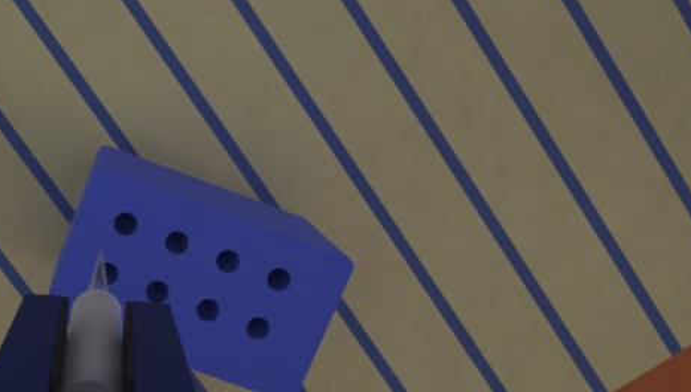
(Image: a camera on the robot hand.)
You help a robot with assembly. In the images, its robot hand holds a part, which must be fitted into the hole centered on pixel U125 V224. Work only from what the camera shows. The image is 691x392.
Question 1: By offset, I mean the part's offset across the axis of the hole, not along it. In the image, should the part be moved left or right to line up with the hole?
Right

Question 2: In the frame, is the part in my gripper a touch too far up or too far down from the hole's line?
down

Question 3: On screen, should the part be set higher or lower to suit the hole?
higher

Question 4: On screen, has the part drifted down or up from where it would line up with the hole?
Down

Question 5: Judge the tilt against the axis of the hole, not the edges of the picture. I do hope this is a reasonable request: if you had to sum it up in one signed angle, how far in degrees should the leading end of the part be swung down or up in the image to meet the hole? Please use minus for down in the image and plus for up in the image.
-2°

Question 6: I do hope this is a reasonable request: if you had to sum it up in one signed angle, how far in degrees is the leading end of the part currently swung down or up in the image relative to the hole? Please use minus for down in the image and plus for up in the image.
+2°
